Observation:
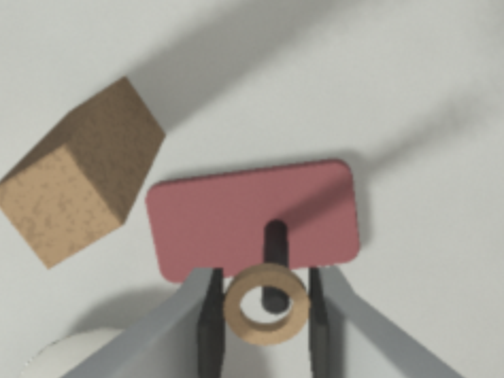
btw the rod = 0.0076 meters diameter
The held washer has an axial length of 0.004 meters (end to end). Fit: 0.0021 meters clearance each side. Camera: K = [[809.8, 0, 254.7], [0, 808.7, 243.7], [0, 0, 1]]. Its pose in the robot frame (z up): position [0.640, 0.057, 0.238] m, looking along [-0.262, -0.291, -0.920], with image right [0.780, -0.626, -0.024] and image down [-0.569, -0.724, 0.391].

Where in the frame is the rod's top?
(275, 304)
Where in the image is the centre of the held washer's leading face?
(266, 300)
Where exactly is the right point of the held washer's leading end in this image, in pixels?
(308, 299)
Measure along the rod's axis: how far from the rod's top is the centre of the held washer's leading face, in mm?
19.5 mm
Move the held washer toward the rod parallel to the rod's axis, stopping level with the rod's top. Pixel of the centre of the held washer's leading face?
(267, 264)
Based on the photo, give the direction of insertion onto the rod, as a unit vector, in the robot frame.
[0.00, 0.00, -1.00]
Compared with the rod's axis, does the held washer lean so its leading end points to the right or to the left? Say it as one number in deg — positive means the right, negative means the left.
-3
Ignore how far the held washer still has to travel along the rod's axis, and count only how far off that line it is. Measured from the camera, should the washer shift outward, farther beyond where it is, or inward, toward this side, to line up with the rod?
Outward
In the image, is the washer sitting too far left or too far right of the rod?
Left
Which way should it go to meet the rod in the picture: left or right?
Right
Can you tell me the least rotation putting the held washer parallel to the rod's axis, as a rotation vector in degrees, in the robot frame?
[-4, 0, 0]
